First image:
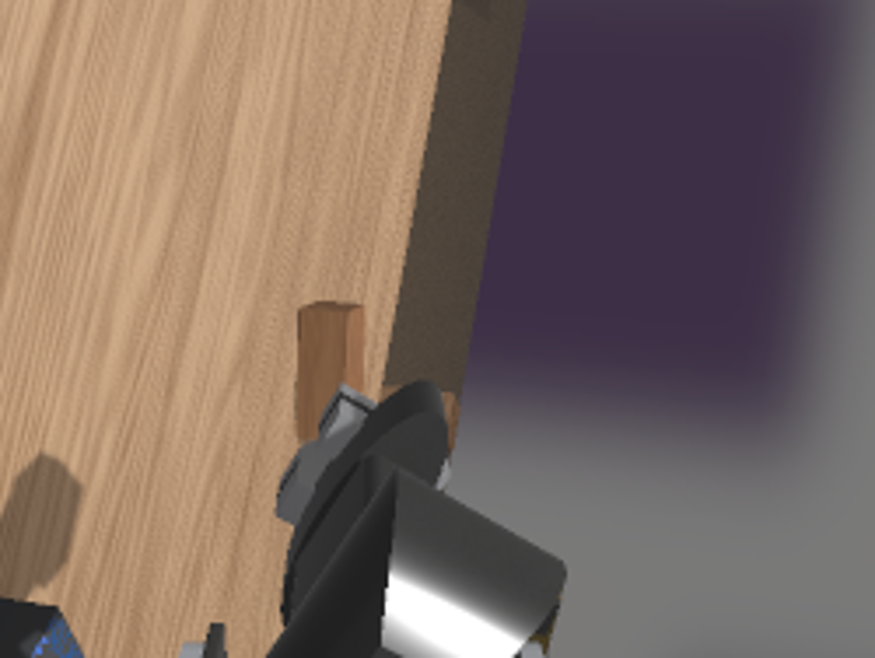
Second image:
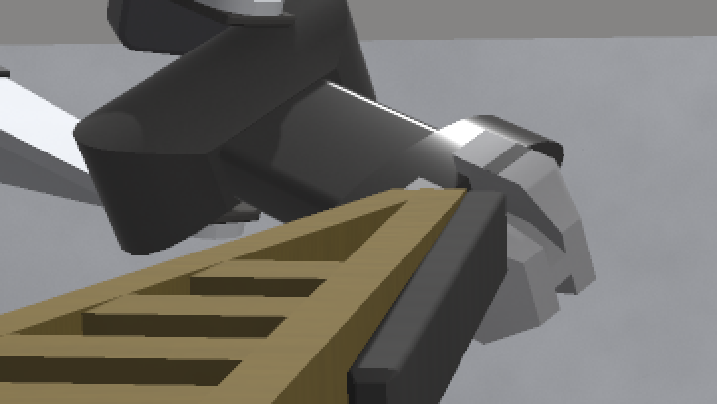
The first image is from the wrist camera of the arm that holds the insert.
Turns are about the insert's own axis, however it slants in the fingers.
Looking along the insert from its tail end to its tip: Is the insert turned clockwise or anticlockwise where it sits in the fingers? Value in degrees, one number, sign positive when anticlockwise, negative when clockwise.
-31
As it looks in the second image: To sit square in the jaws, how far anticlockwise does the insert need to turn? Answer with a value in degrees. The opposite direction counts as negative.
-31
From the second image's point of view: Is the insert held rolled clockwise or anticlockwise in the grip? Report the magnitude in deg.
31 degrees anticlockwise
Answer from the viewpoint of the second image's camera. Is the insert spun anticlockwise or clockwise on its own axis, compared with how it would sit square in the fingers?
Anticlockwise
